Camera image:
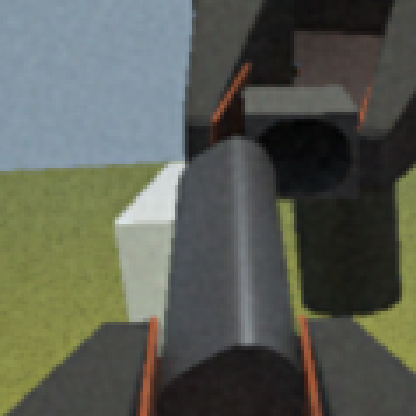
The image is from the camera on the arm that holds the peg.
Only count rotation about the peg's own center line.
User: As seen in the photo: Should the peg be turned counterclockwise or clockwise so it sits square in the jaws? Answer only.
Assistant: Clockwise
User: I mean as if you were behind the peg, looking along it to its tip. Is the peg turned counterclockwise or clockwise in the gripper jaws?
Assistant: Counterclockwise
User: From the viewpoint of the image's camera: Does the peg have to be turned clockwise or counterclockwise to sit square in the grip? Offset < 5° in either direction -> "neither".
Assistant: Clockwise
